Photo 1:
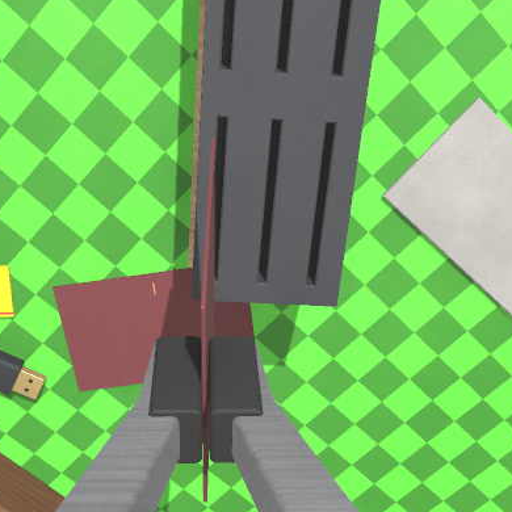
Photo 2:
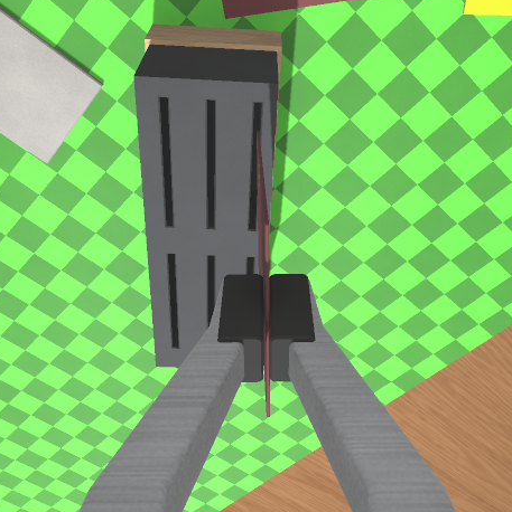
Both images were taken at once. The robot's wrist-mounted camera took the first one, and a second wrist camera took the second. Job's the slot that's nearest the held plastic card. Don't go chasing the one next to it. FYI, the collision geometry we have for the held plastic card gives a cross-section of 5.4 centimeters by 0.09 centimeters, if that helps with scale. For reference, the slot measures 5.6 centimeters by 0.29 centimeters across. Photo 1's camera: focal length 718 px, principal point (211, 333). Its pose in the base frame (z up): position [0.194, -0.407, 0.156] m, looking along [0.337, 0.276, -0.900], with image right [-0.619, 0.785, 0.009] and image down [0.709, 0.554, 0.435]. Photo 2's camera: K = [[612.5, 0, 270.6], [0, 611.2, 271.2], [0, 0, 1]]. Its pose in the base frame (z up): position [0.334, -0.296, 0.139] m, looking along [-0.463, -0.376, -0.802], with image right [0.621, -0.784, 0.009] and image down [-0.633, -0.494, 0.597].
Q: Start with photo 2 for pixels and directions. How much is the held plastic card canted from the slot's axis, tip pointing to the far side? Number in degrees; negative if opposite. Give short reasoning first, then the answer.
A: If it were straight, the held plastic card would be seen about 30° from end-on
It's seen about 20° from end-on
Its tail end leans 30 - 20 = 10° to the near side, so its tip points to the far side
Final answer: 10
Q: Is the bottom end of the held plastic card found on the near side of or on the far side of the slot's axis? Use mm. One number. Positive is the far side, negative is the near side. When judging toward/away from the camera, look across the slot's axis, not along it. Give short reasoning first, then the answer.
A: Photo 2: tip at (258, 204), slot at (254, 170)
Photo 1: tip at (213, 223), slot at (217, 203)
Let g be the gap along the axis, d the offset away from photo 2's camera, and s the offset to the right in photo 2
s ≈ 1.7 mm
In photo 2 it looks 12.2 mm out along the axis: 0.46 g + 0.89 d - 0.01 s = 12.2
In photo 1 it looks 5.8 mm out along the axis: 0.27 g - 0.96 d - 0.09 s = 5.8
Solving: g = 25.0 mm, d = 0.8 mm
Final answer: 0.8
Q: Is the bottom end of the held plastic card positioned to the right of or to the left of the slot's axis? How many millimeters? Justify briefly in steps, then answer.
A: Tip at (258, 204), slot at (254, 170)
Gap along the axis ≈ 25.1 mm
Pushed straight in, it lands at (259, 172)
Its miss has a component of 4.3 px right
Scale that way ≈ 2.51 px/mm
Offset = 4.3 / 2.51 = 1.7 mm
Final answer: 1.7 mm right
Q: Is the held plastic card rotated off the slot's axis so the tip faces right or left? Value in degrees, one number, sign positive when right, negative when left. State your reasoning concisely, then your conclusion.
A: Tip at (258, 204)
50 mm back along its center line: (263, 264)
If it were straight, that would be at (257, 289)
The difference has a component of 4.7 px right
At about 3.38 px/mm, that's 4.7 / 3.38 = 1.4 mm
Its tail end leans asin(1.4 / 50) = 2° that way, so its tip points left
Final answer: -2
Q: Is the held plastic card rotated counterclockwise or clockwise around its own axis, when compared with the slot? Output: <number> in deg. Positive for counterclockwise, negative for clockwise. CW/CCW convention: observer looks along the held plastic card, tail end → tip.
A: 3
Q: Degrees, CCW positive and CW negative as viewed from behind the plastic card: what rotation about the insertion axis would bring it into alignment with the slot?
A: -3°
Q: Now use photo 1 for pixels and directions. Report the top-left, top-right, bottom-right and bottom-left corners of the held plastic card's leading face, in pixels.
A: (211, 142), (214, 142), (214, 294), (211, 294)
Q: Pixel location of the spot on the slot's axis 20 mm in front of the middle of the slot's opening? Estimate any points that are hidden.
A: (218, 221)
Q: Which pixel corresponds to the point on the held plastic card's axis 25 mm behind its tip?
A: (211, 265)
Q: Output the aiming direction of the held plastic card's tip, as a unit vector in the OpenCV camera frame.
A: [0.02, -0.59, 0.81]
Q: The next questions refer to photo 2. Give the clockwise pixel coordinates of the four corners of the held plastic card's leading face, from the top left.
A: (256, 135), (259, 135), (260, 267), (258, 267)
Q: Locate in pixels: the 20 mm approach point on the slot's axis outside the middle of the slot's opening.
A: (254, 195)
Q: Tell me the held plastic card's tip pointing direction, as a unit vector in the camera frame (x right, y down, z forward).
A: [-0.04, -0.45, 0.89]
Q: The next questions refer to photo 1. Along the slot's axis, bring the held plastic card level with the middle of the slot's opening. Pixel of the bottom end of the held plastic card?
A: (212, 201)
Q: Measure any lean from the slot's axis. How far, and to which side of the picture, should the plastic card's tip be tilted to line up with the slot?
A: 2° to the left
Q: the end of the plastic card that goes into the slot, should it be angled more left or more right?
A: left
